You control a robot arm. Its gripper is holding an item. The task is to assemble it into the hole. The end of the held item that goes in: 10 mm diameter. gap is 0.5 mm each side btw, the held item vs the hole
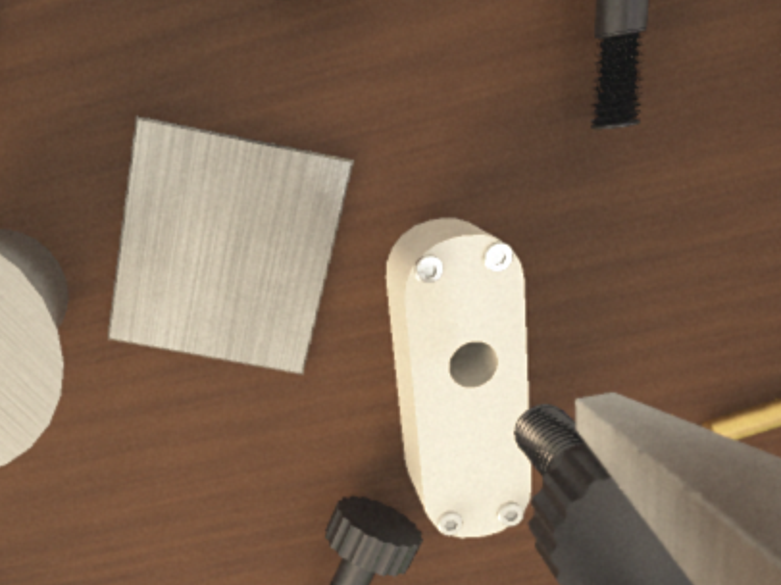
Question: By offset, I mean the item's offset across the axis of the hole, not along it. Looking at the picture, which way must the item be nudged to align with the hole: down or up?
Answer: Down
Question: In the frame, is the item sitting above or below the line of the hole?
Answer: Above
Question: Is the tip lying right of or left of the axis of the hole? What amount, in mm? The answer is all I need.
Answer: Right, 1.1 mm
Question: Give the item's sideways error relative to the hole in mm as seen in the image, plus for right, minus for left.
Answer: +1.1 mm
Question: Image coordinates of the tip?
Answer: (540,428)
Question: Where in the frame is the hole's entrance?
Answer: (473,364)
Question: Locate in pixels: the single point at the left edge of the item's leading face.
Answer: (513,428)
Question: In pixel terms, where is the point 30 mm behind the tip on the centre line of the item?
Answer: (612,509)
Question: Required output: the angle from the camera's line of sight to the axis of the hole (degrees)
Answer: 24°
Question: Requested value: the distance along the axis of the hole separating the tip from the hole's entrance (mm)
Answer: 40.1 mm
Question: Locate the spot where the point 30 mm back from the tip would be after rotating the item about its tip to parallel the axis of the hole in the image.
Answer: (612,509)
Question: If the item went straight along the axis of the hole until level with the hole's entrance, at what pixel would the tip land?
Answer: (478,359)
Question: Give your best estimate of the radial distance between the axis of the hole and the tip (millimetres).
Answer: 1.6 mm
